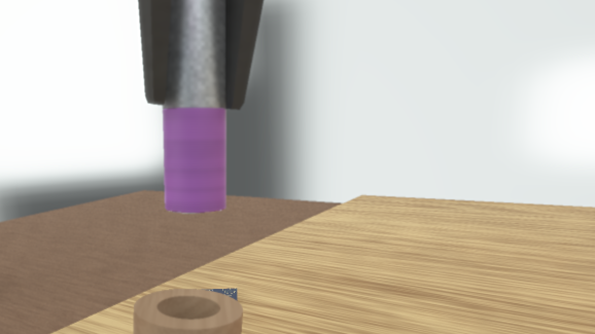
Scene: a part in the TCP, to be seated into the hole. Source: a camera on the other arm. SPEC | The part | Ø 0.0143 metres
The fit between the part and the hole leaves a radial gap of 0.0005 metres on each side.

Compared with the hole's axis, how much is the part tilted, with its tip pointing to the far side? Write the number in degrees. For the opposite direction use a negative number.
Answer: -2

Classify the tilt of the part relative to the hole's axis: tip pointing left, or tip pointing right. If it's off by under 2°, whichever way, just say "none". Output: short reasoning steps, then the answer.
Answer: Tip at (195, 209)
30 mm back along its center line: (193, 75)
If it were straight, that would be at (201, 75)
The difference has a component of 7.5 px left
At about 4.52 px/mm, that's 7.5 / 4.52 = 1.7 mm
Its tail end leans asin(1.7 / 30) = 3° that way, so its tip points right
Final answer: right

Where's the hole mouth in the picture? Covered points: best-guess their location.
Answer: (188, 306)

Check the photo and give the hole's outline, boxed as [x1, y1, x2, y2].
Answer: [156, 295, 220, 319]

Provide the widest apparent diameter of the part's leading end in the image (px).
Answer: 61 px

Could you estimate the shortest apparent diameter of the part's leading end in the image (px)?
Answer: 9 px

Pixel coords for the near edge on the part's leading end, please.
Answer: (195, 213)

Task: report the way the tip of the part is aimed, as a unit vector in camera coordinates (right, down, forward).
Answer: [0.01, 0.98, 0.20]

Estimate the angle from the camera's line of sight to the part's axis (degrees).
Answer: 82°

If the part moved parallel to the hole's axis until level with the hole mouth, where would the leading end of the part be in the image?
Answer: (191, 304)
